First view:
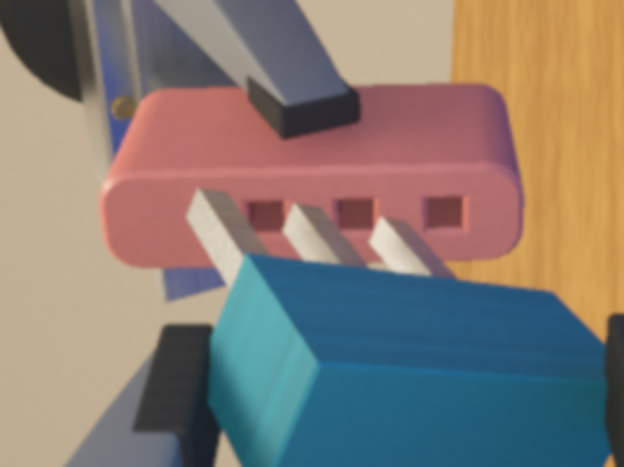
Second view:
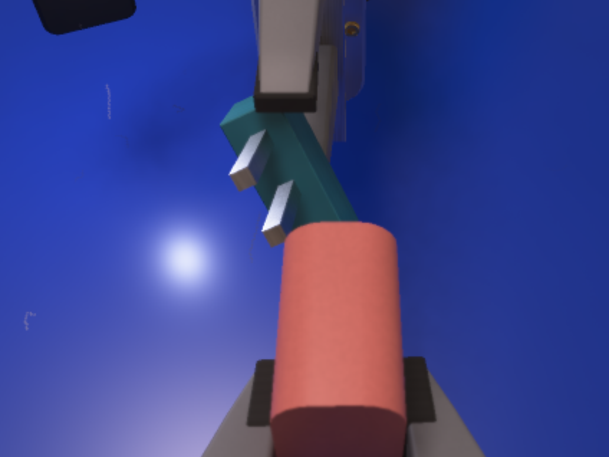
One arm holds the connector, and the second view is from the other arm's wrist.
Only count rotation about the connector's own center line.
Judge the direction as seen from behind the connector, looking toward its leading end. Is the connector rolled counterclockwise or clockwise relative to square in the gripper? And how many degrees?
Clockwise, 26.5°
